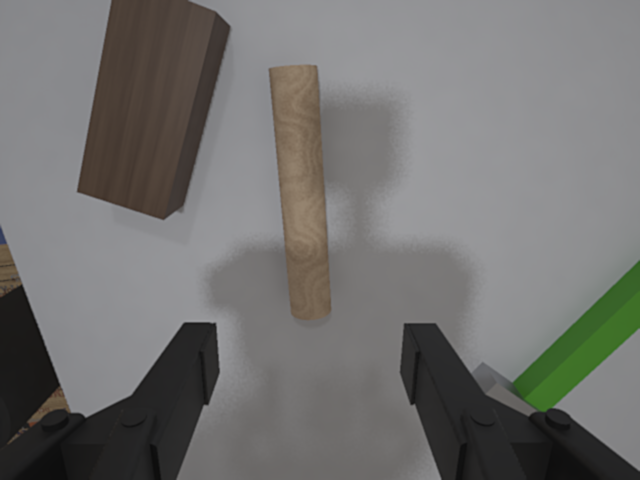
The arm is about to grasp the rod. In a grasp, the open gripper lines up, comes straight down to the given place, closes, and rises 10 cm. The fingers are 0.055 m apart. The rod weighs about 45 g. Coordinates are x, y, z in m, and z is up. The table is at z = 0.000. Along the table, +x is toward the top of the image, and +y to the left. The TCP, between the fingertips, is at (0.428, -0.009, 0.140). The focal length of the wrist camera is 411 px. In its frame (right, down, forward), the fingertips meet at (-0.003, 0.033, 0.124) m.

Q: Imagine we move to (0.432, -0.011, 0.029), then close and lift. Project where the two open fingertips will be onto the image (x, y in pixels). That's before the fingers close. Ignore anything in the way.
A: (265, 231) and (364, 232)

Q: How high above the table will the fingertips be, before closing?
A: 0.029 m

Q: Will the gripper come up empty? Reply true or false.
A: true
